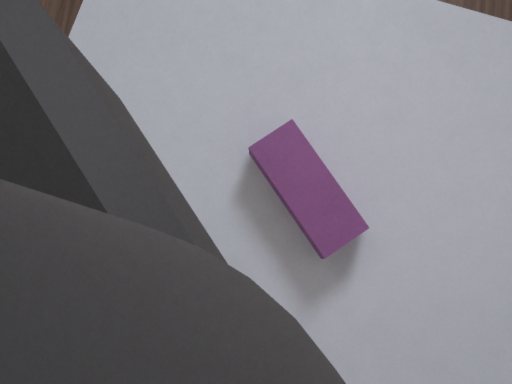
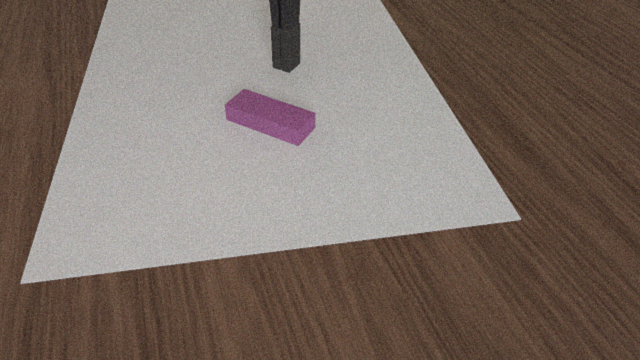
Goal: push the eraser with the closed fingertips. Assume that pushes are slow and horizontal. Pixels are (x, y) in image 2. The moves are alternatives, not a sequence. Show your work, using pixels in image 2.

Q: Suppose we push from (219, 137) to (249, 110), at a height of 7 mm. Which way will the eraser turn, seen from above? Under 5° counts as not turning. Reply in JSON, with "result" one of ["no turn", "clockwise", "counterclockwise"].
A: Center of mass: (270, 116)
Looking along the push, its line passes 14 mm left of the center of mass.
Pushing on the left turns it clockwise.
Answer: {"result": "clockwise"}

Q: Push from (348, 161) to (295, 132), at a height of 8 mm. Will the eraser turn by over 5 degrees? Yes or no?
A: Center of mass: (270, 116)
Looking along the push, its line passes 3 mm left of the center of mass.
That leaves almost no lever to turn it.
Answer: No

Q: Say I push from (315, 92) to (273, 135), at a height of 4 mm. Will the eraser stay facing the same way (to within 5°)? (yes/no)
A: Center of mass: (270, 116)
Looking along the push, its line passes 11 mm left of the center of mass.
Pushing on the left turns it clockwise.
Answer: no

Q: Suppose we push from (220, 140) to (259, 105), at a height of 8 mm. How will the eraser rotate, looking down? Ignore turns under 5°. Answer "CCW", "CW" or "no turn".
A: Center of mass: (270, 116)
Looking along the push, its line passes 11 mm left of the center of mass.
Pushing on the left turns it clockwise.
Answer: CW

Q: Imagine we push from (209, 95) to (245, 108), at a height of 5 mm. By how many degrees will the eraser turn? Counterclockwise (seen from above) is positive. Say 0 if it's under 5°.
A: Center of mass: (270, 116)
The line of the push goes through the center of mass.
That leaves almost no lever to turn it.
Answer: 0

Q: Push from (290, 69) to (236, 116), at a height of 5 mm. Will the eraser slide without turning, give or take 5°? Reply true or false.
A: Center of mass: (270, 116)
Looking along the push, its line passes 20 mm right of the center of mass.
Pushing on the right turns it counterclockwise.
Answer: false

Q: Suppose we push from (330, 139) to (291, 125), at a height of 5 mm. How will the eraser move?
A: Center of mass: (270, 116)
The line of the push goes through the center of mass.
That leaves almost no lever to turn it.
Answer: It slides along with almost no turn.

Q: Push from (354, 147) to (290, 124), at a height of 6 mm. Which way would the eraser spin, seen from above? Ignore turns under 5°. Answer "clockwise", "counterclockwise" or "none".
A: Center of mass: (270, 116)
The line of the push goes through the center of mass.
That leaves almost no lever to turn it.
Answer: none
